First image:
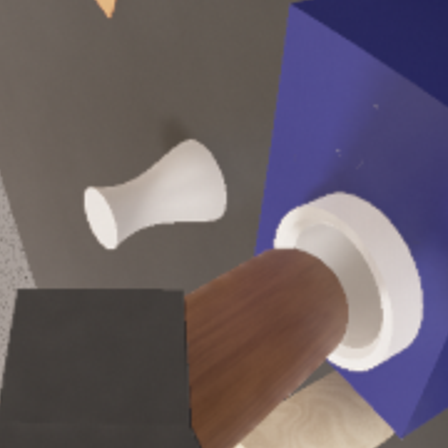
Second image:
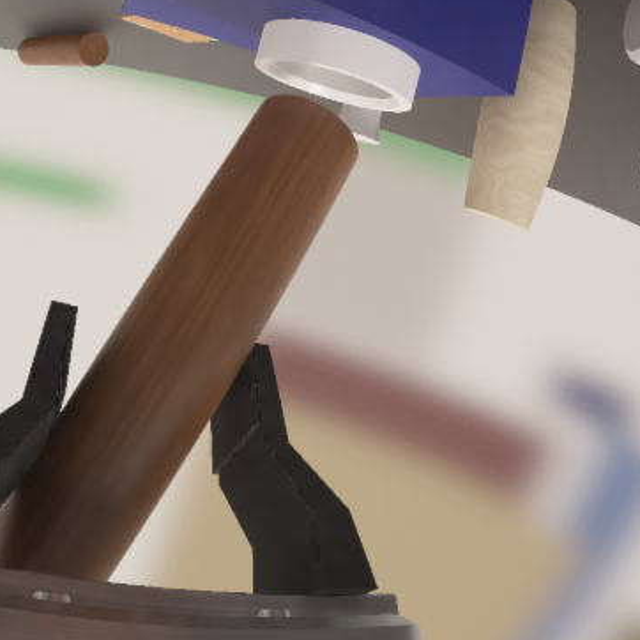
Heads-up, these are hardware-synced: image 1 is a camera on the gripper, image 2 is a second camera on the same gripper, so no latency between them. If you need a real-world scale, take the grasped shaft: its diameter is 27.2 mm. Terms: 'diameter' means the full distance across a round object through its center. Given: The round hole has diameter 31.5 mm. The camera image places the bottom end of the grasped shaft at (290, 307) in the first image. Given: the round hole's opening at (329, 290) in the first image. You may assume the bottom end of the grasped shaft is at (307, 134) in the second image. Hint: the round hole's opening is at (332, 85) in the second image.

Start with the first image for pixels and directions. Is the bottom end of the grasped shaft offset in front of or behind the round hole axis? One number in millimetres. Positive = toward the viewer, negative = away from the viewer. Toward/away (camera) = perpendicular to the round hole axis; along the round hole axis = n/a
4
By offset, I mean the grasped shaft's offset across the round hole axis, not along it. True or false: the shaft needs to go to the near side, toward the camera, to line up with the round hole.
False
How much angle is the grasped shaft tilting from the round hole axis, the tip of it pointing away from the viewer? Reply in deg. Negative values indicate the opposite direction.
30.7
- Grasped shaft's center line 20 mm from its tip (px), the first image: (252, 336)
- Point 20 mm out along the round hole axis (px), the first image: (262, 323)
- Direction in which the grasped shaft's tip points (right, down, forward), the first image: [0.55, -0.30, 0.78]
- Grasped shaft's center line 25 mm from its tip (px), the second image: (261, 212)
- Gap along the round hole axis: 14 mm
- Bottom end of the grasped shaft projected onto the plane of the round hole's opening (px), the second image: (322, 80)
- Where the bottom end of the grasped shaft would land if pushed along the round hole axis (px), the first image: (338, 283)
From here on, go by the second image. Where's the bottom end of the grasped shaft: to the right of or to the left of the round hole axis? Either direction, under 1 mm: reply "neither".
Left
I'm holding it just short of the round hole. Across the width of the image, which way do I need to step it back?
To the right.
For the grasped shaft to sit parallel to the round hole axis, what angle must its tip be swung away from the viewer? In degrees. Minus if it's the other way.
-28.7
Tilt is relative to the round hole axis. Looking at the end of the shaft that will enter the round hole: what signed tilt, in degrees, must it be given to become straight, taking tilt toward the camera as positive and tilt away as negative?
28.7°
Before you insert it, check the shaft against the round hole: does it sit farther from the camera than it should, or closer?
Closer
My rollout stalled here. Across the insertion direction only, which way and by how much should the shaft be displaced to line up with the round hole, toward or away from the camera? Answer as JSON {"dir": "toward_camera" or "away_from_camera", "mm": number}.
{"dir": "away_from_camera", "mm": 3}
